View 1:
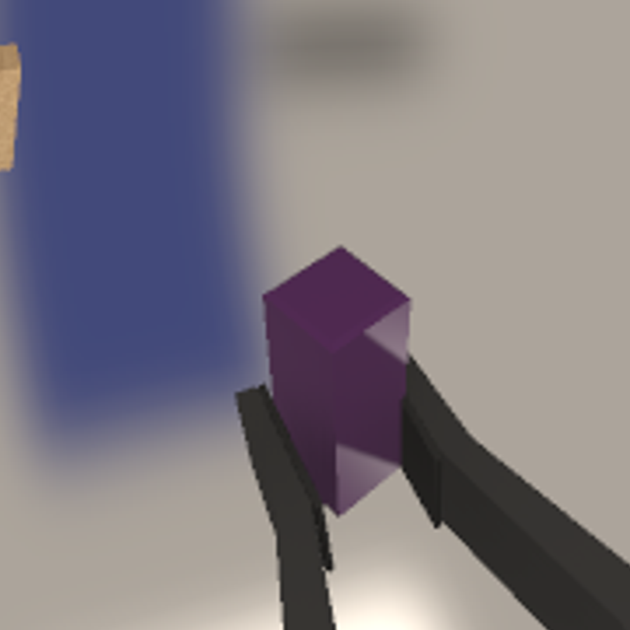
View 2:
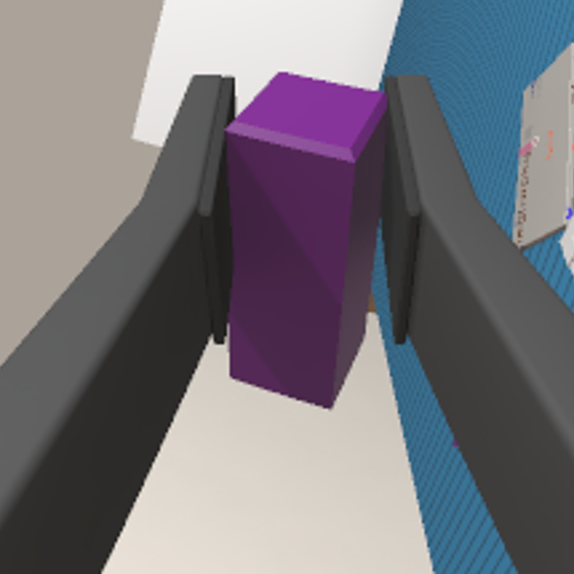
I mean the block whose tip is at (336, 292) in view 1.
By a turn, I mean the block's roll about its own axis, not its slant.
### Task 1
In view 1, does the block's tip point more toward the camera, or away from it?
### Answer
Toward
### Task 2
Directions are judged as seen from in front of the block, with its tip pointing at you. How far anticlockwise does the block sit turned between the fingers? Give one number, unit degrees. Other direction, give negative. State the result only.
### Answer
+20
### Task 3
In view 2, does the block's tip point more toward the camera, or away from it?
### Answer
Away
